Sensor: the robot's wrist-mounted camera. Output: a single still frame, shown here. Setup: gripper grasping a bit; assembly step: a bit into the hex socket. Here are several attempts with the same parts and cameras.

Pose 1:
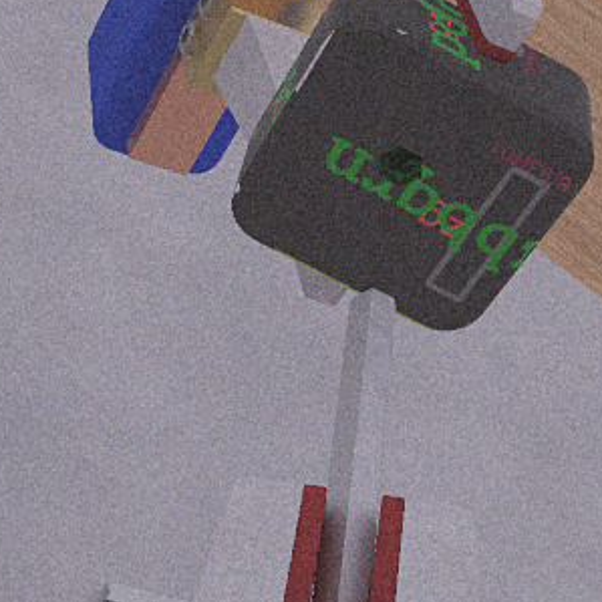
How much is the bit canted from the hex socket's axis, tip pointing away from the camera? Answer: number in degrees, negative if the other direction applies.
-1.9

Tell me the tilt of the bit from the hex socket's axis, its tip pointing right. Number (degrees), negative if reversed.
-1.2
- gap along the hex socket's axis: 0.0280 m

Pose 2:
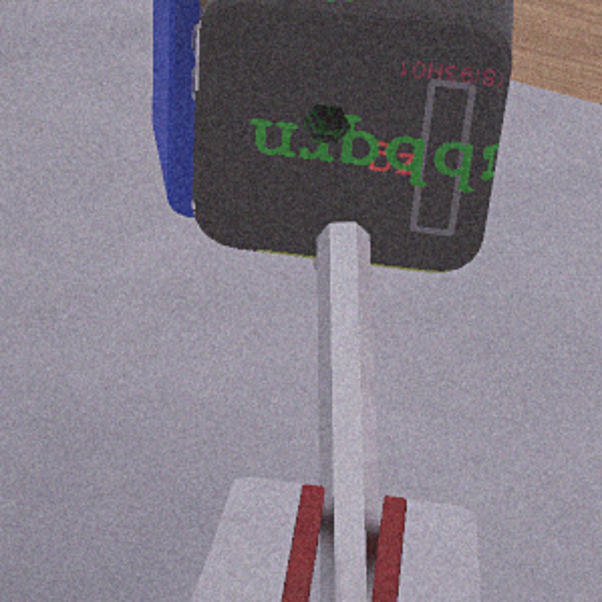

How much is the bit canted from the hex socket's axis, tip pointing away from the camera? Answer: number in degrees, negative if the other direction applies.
-18.9

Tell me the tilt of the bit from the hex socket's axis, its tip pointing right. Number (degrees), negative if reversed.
-9.9
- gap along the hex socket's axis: 0.0255 m

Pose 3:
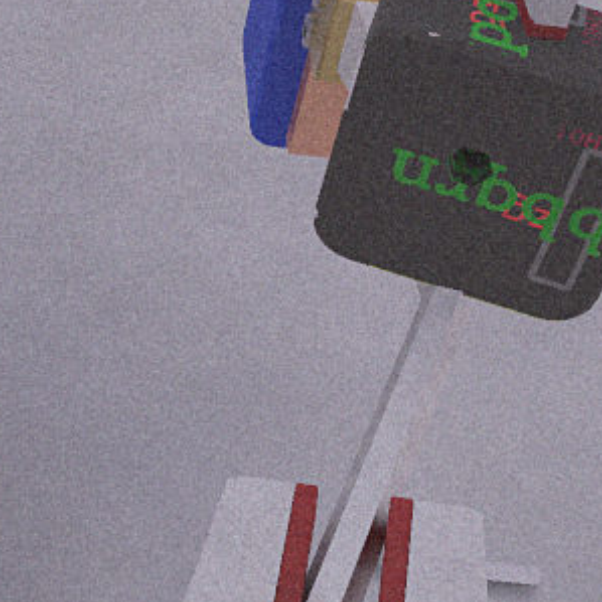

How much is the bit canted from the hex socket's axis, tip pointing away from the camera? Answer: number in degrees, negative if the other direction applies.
0.6

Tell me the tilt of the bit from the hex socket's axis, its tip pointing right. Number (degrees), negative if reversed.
5.8
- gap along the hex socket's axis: 0.0221 m

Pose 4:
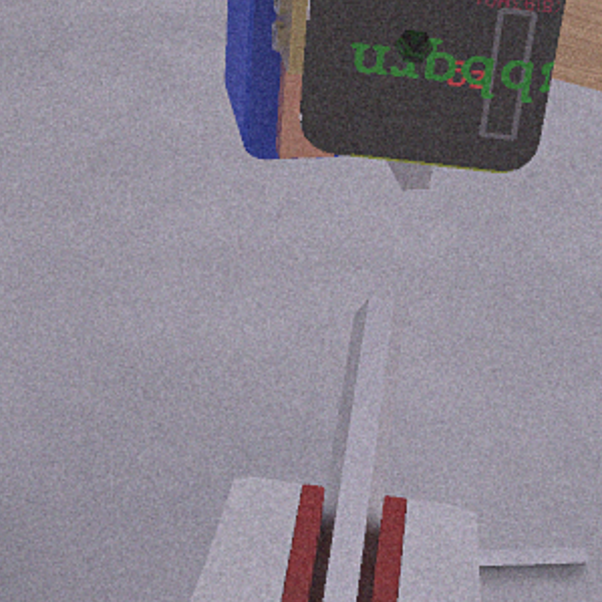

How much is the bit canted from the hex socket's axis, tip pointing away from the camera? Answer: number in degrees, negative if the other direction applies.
0.0

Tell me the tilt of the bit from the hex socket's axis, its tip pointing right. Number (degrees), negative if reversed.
0.2
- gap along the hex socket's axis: 0.0683 m
